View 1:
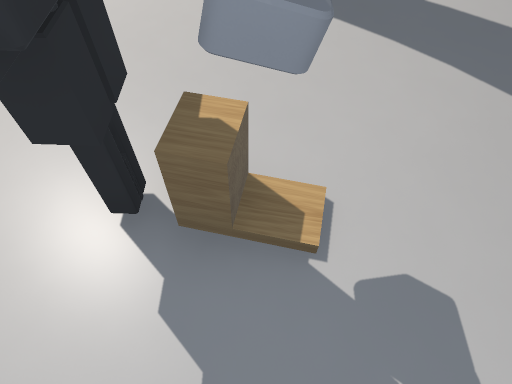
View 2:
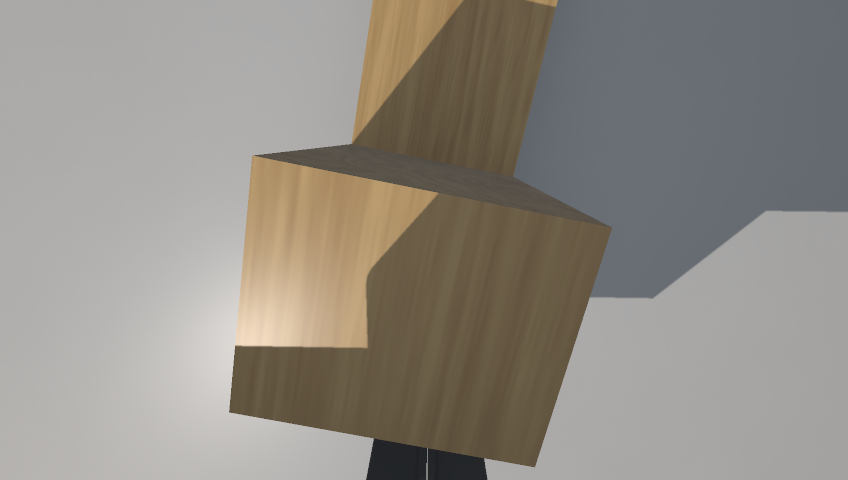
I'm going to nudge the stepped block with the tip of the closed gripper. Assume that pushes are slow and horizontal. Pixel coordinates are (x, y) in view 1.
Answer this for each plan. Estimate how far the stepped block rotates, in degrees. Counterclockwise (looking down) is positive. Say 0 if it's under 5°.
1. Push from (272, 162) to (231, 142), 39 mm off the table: 18
